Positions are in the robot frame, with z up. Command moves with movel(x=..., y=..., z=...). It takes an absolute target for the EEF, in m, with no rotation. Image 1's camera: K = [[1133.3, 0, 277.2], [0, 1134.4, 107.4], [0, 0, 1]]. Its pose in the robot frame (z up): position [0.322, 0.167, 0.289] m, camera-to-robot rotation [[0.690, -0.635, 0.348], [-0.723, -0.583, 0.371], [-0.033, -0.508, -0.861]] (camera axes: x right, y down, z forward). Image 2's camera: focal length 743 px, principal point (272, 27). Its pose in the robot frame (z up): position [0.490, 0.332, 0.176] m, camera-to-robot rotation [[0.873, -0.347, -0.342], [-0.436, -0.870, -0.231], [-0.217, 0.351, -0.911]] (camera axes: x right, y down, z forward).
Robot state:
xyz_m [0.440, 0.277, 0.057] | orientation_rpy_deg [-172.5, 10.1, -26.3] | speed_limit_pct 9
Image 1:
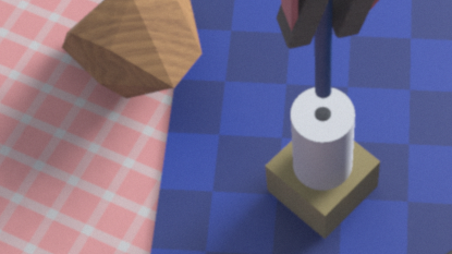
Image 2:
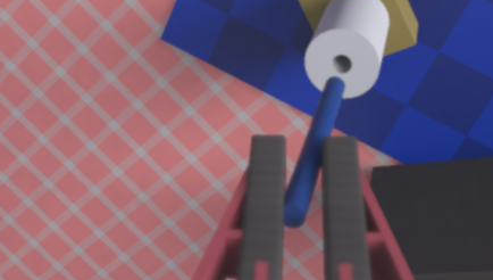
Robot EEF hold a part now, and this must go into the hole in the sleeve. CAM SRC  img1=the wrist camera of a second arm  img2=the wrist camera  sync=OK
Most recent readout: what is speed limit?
9%

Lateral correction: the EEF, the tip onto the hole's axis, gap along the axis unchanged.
movel(x=0.440, y=0.277, z=0.057)
